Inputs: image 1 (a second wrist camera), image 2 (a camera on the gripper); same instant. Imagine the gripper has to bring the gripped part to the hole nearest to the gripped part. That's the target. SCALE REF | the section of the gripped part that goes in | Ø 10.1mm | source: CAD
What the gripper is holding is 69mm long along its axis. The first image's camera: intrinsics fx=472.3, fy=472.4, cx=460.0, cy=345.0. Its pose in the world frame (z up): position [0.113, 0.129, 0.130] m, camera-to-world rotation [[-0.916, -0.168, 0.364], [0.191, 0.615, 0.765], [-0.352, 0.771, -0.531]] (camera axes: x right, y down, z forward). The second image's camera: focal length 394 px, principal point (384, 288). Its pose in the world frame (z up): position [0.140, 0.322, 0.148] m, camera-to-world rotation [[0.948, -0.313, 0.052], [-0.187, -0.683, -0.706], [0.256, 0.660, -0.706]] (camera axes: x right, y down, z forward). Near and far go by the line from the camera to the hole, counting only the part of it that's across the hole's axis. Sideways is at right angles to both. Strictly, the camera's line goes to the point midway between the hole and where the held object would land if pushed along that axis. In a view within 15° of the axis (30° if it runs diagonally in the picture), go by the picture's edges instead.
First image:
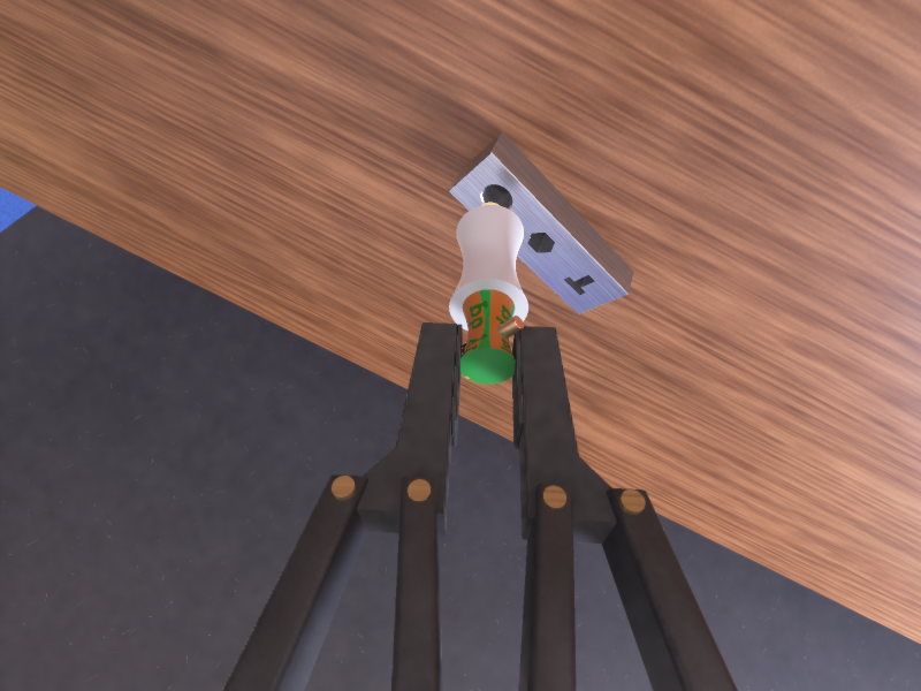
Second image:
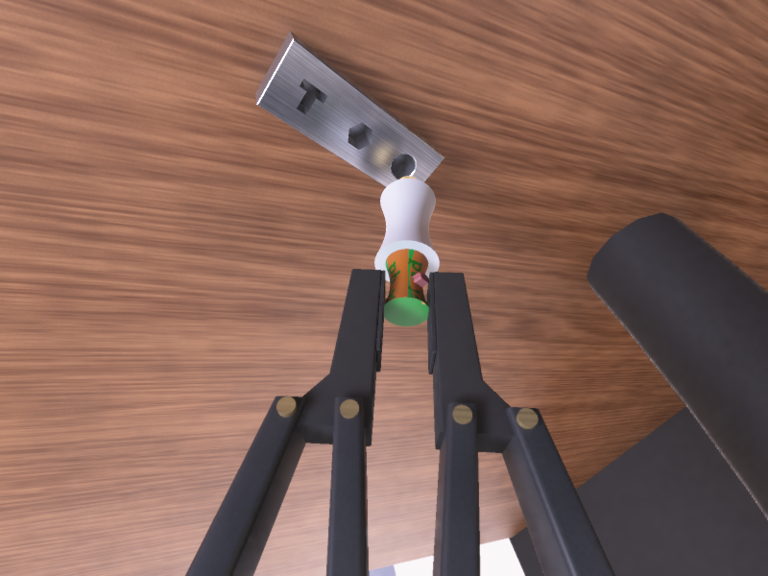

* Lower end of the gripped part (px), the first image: (490, 214)
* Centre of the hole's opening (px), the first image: (496, 198)
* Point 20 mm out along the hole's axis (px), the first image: (478, 233)
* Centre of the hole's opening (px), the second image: (403, 166)
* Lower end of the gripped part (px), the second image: (408, 185)
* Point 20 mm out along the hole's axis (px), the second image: (417, 188)
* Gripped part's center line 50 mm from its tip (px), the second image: (406, 269)
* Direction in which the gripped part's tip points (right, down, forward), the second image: [0.05, -0.76, 0.65]
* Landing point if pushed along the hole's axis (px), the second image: (400, 172)
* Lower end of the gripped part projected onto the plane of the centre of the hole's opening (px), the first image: (500, 193)
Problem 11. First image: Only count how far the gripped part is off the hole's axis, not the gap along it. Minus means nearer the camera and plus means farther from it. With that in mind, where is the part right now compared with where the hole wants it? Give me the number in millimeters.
-3 mm
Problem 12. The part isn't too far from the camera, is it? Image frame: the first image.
No, it isn't.
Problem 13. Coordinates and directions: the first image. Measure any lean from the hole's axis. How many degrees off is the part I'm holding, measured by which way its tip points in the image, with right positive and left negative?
-15°
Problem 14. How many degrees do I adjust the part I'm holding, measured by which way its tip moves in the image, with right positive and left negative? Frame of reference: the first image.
15°
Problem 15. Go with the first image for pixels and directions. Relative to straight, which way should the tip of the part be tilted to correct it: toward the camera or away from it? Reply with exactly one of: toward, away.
toward
